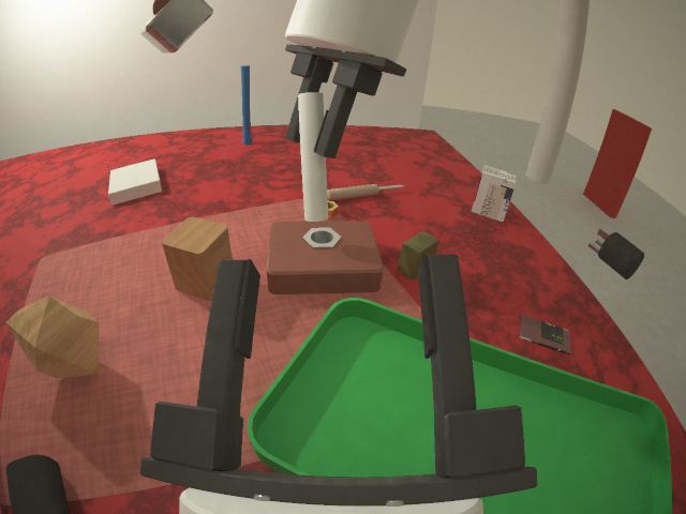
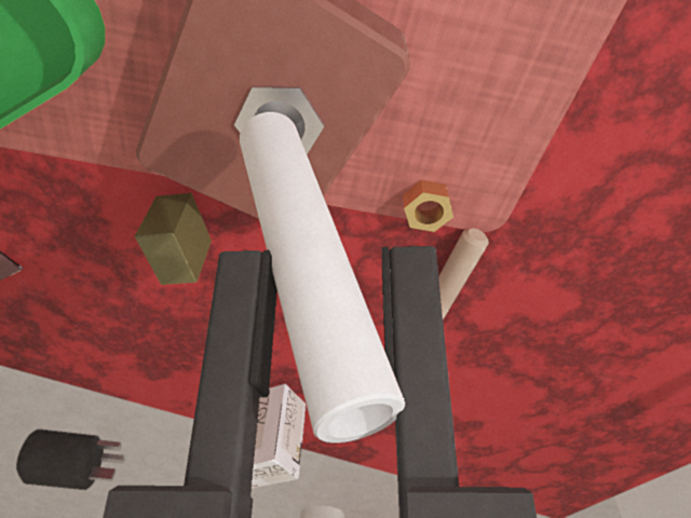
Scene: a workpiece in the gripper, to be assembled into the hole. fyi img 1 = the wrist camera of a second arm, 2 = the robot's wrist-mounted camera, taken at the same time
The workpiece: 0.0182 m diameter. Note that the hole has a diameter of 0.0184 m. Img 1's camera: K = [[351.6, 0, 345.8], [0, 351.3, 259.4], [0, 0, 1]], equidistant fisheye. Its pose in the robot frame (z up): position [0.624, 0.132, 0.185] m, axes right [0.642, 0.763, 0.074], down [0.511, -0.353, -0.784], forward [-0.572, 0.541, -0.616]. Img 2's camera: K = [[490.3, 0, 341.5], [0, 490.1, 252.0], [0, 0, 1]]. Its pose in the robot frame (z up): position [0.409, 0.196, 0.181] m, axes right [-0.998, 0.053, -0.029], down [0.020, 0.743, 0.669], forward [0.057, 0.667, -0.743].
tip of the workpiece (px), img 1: (316, 218)
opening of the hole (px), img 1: (321, 237)
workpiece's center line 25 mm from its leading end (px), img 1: (314, 186)
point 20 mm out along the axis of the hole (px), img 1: (322, 215)
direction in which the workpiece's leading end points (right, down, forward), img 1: [0.03, 0.94, 0.35]
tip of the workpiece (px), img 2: (268, 138)
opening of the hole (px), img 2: (279, 125)
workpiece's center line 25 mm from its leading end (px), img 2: (284, 188)
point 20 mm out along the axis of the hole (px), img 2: (271, 155)
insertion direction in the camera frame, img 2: [0.03, -0.67, 0.74]
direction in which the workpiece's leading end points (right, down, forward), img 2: [-0.28, -0.71, 0.64]
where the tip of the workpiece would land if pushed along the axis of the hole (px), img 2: (276, 109)
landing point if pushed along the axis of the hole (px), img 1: (315, 239)

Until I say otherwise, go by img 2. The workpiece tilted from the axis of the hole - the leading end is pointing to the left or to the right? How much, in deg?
left, 19°

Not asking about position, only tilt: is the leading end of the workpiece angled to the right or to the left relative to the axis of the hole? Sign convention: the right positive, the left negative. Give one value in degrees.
-19

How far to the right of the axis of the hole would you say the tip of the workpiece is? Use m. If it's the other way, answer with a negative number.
-0.002

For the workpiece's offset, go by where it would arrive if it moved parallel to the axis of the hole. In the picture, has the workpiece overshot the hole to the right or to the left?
It has overshot to the left.

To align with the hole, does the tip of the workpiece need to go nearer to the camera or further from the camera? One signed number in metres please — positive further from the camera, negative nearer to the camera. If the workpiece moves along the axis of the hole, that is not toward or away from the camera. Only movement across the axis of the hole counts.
0.006

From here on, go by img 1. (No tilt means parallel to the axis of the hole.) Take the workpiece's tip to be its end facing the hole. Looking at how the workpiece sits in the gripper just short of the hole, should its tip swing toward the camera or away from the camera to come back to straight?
Its tip should swing 18° away from the camera.

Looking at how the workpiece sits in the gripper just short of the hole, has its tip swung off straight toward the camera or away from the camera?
Its tip has swung 18° toward the camera.
